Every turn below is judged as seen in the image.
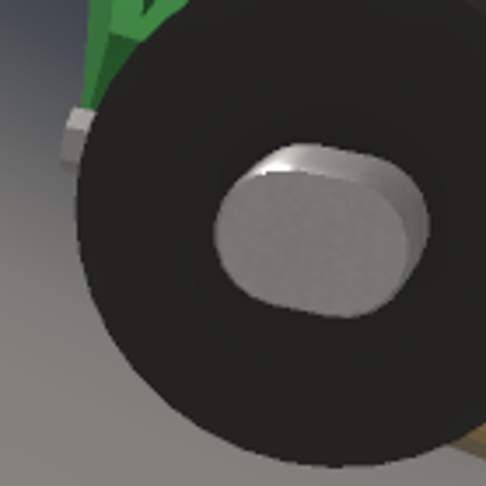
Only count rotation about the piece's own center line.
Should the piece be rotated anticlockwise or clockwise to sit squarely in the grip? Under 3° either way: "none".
Clockwise

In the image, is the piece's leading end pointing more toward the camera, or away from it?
Toward

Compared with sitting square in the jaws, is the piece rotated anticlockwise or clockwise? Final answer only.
Anticlockwise
